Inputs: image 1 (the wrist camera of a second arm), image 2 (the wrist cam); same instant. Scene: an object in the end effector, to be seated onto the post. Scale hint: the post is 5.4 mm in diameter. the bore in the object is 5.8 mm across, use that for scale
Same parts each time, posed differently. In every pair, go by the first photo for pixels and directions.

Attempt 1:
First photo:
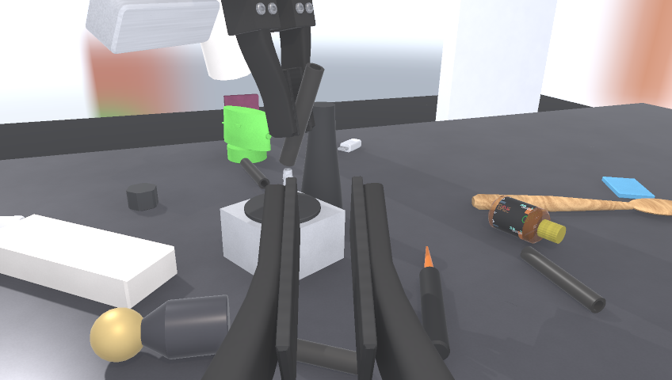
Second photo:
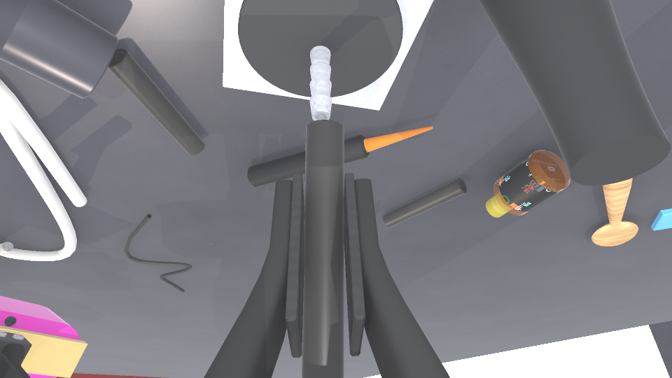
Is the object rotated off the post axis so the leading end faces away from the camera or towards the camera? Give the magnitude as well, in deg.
14 deg away

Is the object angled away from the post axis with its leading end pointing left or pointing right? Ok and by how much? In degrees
15 deg left

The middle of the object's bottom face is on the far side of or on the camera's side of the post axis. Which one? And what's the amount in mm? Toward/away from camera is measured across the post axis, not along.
1.4 mm to the far side

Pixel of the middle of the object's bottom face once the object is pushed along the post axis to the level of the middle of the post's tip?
[287, 168]

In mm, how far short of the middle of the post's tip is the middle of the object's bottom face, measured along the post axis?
3.6 mm

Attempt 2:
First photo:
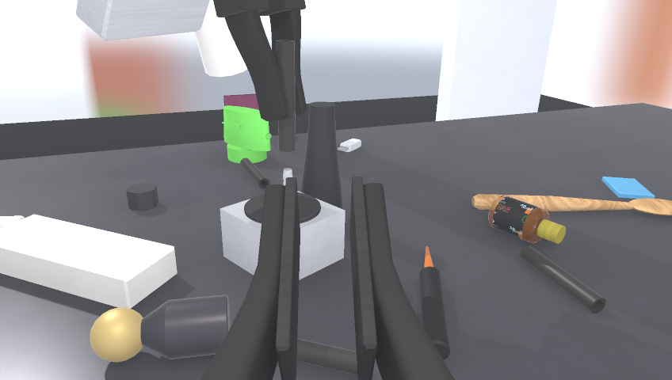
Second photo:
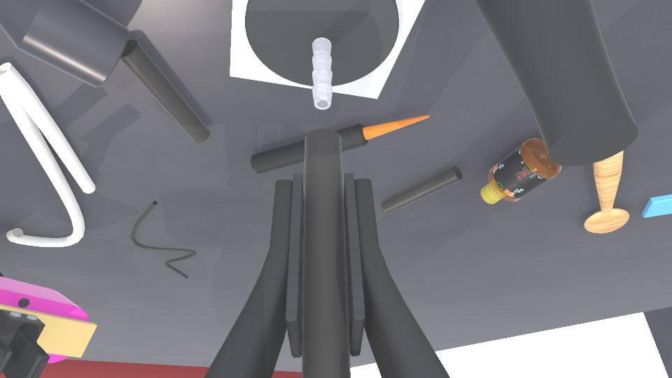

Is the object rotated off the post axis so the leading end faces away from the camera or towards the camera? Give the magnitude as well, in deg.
0 deg

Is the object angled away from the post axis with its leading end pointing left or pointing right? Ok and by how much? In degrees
0 deg

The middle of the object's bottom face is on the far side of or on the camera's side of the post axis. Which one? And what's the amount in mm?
0.0 mm

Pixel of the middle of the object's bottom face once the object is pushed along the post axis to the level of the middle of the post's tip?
[287, 169]

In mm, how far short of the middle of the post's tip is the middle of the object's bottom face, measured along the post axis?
10.8 mm

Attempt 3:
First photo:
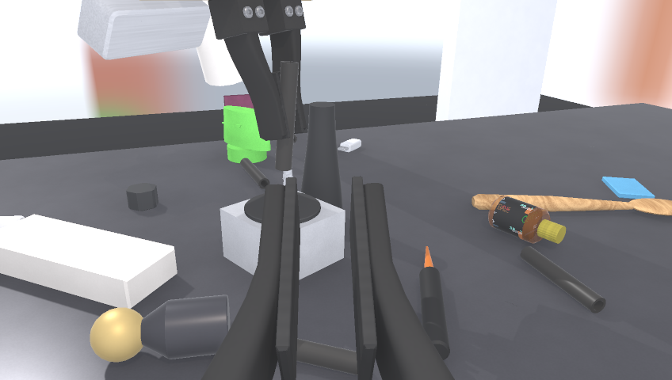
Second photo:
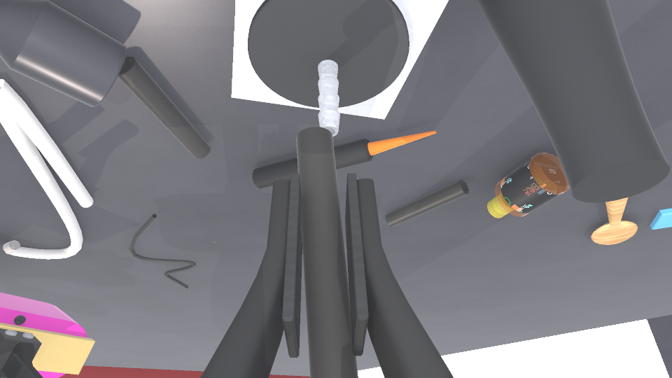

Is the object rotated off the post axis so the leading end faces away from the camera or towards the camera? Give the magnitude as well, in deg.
1 deg towards

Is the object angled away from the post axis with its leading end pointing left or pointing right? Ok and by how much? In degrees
5 deg left

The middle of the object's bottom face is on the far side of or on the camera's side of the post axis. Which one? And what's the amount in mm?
2.9 mm to the camera's side

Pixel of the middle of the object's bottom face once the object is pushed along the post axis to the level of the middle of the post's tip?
[283, 171]

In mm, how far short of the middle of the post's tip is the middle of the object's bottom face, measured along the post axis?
1.5 mm
